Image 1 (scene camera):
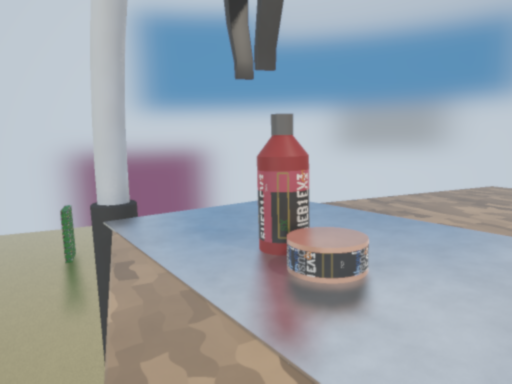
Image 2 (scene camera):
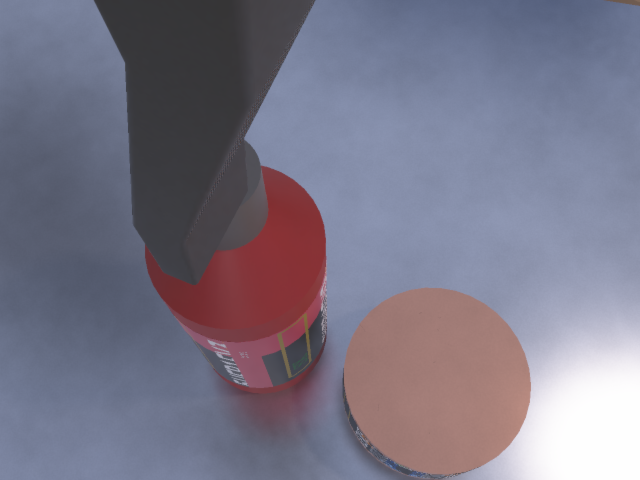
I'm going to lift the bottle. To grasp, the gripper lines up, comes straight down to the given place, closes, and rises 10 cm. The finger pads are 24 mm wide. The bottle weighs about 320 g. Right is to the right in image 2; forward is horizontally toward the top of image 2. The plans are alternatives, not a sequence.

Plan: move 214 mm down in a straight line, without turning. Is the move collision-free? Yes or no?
No

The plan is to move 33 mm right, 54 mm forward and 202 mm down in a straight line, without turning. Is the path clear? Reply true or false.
false

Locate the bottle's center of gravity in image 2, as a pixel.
(250, 287)

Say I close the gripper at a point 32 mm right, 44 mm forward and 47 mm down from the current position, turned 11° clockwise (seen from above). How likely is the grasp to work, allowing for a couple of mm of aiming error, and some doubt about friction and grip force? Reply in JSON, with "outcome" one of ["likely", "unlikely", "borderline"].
{"outcome": "unlikely"}

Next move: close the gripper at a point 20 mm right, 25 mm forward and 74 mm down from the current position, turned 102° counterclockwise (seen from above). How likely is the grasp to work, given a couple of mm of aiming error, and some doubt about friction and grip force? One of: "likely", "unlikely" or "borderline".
likely

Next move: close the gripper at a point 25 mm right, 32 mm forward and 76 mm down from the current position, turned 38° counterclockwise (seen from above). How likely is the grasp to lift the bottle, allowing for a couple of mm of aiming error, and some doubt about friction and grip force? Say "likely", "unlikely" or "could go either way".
likely

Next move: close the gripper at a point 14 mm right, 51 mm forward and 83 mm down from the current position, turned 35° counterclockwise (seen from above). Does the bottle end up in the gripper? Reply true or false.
false

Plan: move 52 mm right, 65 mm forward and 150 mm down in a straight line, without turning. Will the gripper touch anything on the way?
Yes

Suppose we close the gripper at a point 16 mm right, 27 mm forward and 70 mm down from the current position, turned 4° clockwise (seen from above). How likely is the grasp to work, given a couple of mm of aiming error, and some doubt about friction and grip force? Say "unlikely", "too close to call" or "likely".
likely

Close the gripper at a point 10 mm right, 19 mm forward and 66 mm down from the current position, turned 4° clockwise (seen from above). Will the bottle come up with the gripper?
Yes.

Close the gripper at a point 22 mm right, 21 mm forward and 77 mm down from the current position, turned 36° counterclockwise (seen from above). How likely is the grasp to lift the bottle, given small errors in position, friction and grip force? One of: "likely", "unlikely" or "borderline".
likely

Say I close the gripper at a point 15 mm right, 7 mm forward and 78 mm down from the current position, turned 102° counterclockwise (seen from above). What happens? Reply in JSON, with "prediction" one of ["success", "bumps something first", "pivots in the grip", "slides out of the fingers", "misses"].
{"prediction": "bumps something first"}

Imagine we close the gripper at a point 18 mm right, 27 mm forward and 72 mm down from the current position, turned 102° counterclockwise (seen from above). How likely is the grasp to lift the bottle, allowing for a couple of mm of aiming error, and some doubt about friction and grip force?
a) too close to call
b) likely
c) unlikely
b
